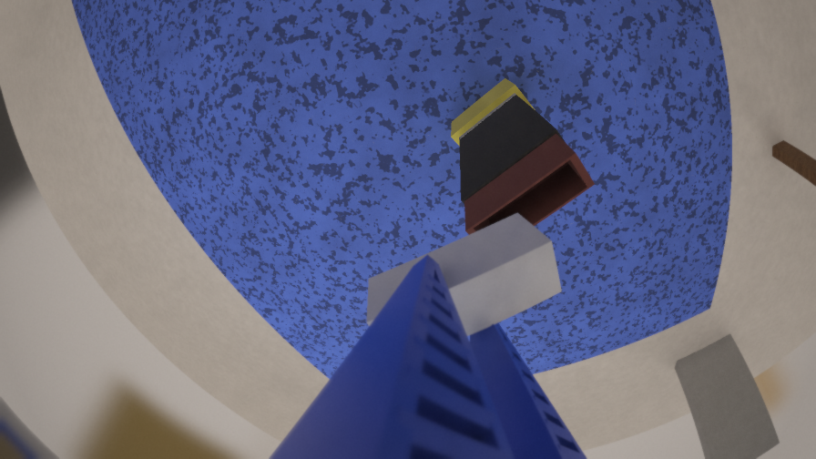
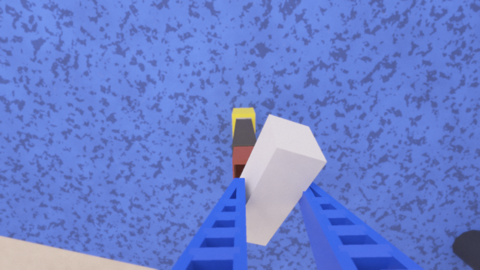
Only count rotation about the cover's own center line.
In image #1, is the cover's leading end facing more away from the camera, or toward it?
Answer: Away
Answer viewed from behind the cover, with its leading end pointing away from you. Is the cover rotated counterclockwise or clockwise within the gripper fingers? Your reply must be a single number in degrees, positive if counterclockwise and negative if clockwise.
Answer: -20
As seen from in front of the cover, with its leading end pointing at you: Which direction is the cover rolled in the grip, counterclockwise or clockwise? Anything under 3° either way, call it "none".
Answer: Counterclockwise
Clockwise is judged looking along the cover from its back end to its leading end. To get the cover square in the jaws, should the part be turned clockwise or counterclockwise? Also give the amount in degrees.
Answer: Counterclockwise, 20°
